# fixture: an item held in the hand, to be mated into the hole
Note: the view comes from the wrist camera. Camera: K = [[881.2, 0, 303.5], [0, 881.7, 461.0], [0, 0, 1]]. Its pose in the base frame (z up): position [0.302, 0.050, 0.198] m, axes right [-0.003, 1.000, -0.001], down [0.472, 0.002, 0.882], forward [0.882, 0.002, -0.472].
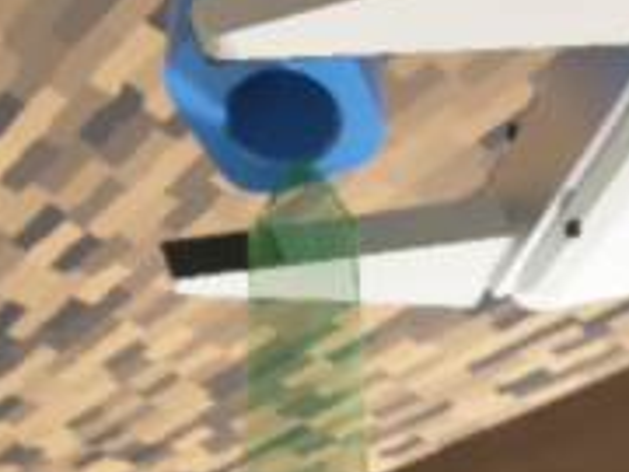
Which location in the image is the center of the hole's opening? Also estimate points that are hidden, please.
(281, 121)

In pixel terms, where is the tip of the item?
(304, 166)

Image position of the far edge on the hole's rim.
(281, 164)

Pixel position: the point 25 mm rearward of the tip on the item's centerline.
(304, 251)

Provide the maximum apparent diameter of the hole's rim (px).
113

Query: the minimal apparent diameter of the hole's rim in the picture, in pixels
91

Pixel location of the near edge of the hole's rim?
(281, 72)

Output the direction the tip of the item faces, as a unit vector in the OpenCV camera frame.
[0.00, -0.88, 0.47]

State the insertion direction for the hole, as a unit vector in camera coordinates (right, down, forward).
[0.00, -0.88, 0.47]

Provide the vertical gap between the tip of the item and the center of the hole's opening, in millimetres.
1.3

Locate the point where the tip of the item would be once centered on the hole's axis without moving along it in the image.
(281, 125)

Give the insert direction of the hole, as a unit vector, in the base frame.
[0.00, 0.00, -1.00]

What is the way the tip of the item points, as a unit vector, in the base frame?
[0.00, 0.00, -1.00]

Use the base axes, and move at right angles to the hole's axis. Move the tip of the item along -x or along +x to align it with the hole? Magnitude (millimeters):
11.6 mm -x

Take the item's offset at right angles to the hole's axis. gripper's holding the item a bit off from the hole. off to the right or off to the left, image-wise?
to the right

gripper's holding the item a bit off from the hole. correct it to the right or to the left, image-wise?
to the left

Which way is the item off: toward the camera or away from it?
Away from the camera, 11.5 mm.

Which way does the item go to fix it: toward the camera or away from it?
Toward the camera, 11.5 mm.

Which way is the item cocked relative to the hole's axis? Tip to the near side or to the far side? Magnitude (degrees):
0.0°

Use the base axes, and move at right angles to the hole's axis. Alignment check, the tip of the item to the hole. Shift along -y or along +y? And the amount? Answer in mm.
5.0 mm -y

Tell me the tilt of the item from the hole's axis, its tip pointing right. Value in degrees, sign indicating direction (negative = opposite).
0.0

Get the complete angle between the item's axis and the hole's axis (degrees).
0.0
